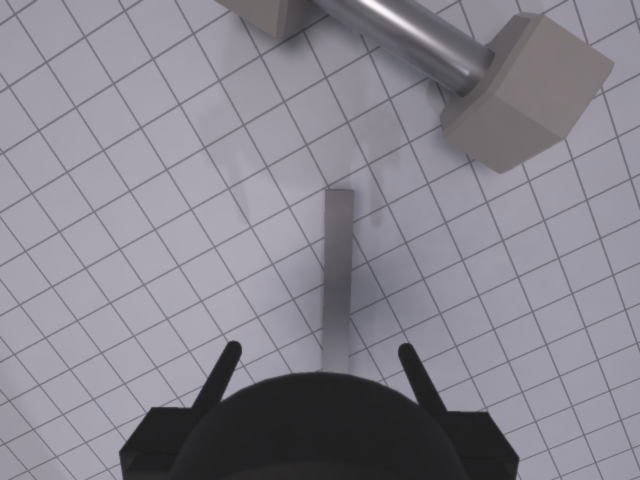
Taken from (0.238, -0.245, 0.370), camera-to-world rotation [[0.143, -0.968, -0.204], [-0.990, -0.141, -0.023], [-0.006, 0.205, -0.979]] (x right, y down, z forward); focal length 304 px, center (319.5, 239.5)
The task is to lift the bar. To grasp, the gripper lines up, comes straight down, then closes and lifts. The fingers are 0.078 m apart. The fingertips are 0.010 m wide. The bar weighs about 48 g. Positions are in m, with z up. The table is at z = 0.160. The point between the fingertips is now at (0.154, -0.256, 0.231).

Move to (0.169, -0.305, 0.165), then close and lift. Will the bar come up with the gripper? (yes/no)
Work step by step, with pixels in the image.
Open fingertips: (337, 286) and (447, 287)
Their height above the table: 0.005 m
Way in: a finger hits the bar at (333, 289).
Answer: no
